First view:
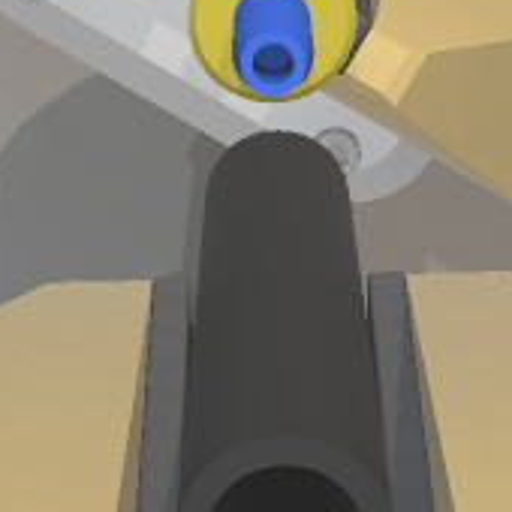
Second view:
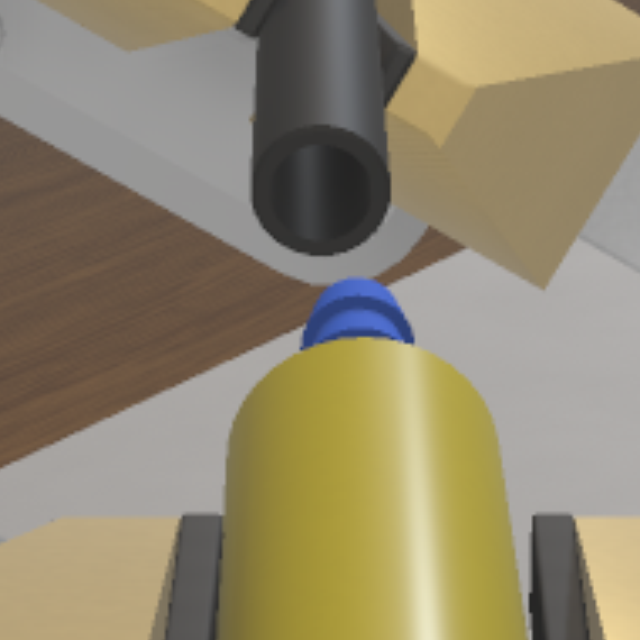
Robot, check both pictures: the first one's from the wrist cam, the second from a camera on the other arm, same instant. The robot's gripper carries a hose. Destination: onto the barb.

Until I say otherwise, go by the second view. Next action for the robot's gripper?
Move the hose 1.7 mm to the right and 2.5 mm toward the viewer. Then slide it straight on.
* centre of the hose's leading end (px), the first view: (277, 199)
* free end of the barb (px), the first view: (273, 64)
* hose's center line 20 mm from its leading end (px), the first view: (279, 305)
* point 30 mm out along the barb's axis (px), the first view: (276, 178)
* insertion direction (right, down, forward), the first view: [0.00, -0.24, 0.97]
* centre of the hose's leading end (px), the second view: (320, 193)
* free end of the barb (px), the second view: (356, 317)
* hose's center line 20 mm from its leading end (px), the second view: (318, 78)
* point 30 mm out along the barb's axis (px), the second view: (346, 109)
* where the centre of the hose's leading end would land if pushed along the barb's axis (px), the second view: (324, 364)
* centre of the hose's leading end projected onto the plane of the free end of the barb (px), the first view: (274, 108)
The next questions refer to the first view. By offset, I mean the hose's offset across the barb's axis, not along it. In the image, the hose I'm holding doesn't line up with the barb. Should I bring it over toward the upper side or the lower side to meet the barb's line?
upper
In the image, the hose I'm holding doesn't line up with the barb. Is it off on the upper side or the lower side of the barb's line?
lower
